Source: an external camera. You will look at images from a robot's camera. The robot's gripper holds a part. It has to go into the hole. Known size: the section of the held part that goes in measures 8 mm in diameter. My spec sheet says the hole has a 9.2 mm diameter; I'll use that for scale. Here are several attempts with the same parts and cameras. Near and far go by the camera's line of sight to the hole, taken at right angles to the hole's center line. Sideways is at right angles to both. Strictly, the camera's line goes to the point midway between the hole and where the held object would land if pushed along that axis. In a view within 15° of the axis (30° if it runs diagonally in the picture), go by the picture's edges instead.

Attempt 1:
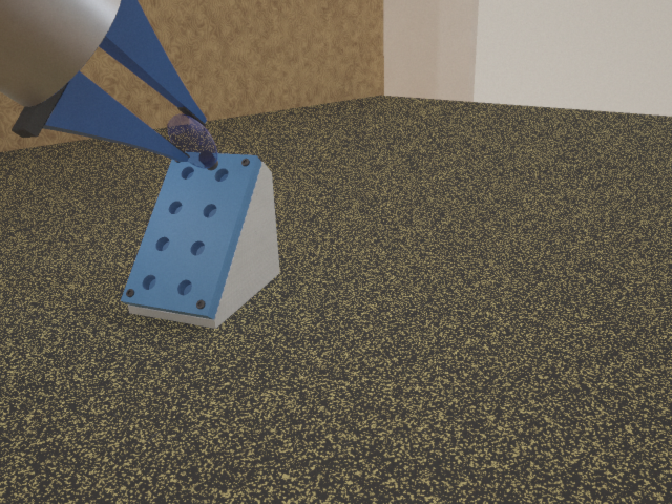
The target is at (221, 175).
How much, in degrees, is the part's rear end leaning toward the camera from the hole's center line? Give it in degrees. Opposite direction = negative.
+4.8
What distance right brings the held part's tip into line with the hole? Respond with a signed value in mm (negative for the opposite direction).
-0.2
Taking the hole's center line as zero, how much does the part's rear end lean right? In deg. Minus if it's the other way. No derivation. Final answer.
+2.4

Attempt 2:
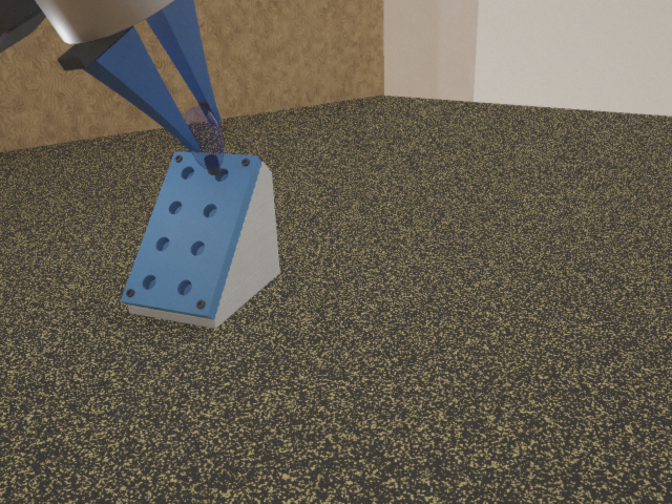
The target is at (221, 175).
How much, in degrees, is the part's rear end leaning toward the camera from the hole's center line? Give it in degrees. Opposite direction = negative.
-2.9
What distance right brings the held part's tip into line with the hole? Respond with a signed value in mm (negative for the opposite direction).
+1.4
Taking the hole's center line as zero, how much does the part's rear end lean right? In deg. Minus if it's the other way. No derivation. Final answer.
+20.4

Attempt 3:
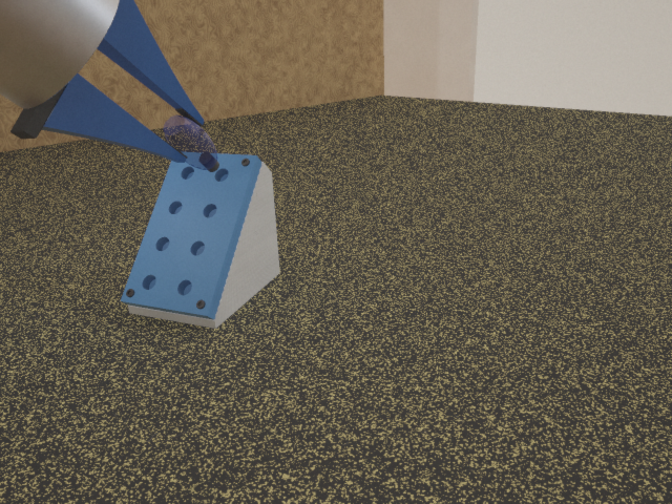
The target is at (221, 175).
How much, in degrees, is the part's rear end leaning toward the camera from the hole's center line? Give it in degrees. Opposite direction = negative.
0.0
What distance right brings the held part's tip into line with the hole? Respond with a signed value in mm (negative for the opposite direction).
0.0
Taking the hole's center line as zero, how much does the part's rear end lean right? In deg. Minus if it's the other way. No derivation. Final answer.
0.0

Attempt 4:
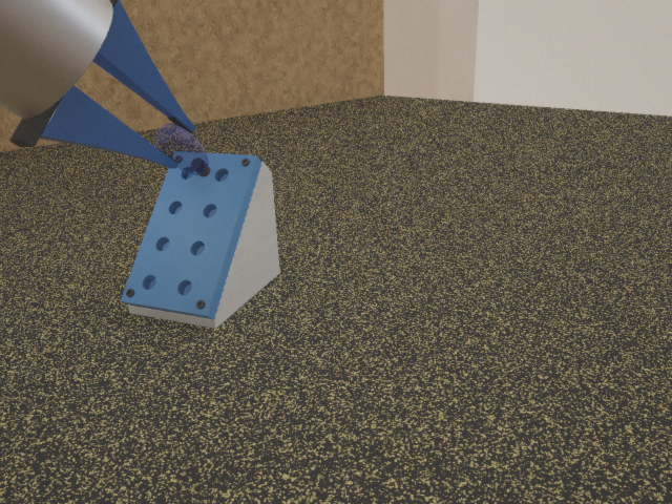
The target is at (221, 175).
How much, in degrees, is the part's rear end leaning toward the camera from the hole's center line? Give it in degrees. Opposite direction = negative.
0.0
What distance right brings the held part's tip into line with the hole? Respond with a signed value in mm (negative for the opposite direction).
+5.8
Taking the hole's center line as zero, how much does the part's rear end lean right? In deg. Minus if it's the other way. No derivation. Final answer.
0.0

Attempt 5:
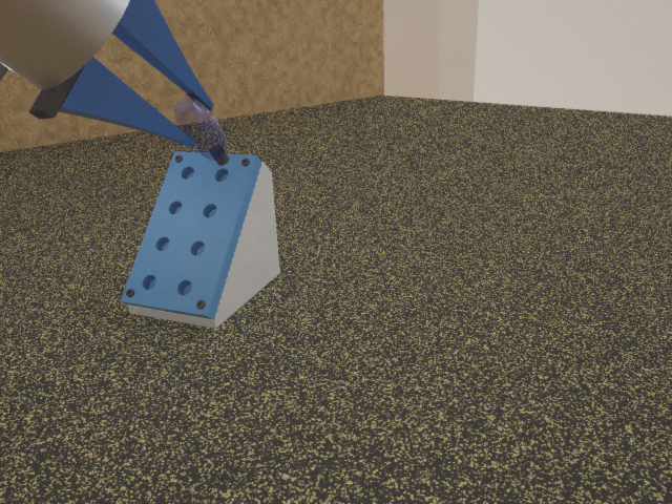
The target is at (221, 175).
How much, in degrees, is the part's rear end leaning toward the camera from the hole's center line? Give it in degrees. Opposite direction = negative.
-17.0
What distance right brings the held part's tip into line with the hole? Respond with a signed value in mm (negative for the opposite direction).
-6.6

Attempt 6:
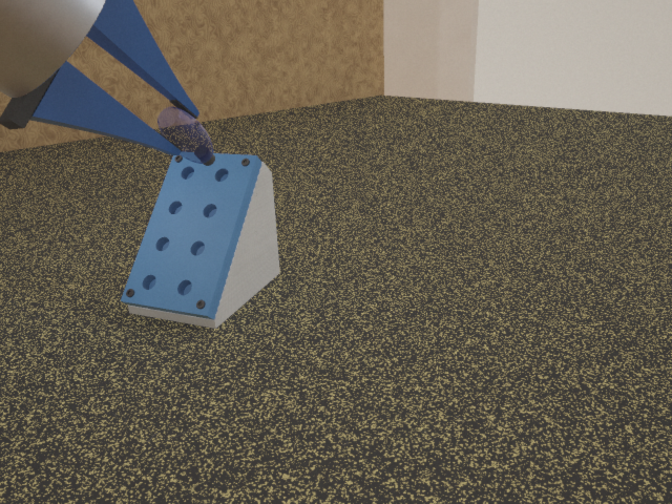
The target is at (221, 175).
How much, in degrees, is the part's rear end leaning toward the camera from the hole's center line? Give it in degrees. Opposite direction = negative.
0.0
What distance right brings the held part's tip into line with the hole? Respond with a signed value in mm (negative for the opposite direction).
-0.8
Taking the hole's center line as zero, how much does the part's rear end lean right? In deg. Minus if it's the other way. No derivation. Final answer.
0.0

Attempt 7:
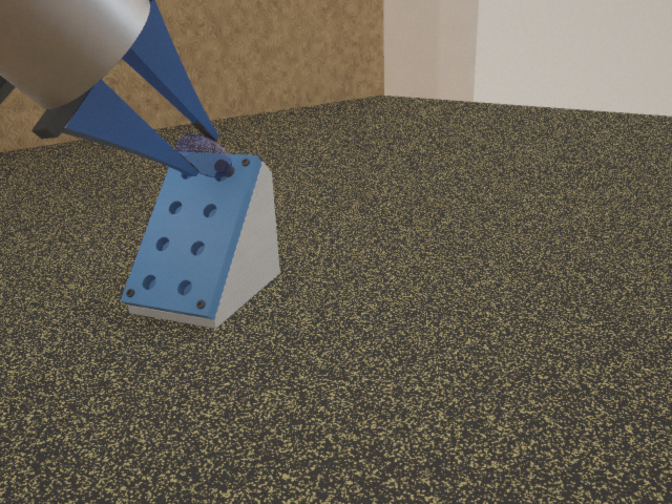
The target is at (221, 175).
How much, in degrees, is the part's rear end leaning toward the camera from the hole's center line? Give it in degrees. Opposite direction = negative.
+4.6
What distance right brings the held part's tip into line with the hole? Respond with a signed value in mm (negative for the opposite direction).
-4.8
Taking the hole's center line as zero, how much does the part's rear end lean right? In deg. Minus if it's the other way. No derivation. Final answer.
-9.7

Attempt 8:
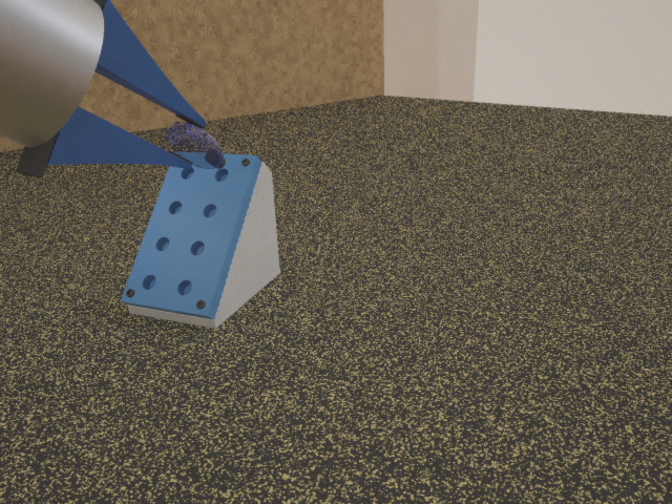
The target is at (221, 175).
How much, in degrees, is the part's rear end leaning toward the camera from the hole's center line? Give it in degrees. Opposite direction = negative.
+5.1
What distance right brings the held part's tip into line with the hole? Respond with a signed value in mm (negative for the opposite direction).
-4.5
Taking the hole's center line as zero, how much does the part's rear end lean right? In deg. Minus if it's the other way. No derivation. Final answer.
-8.9
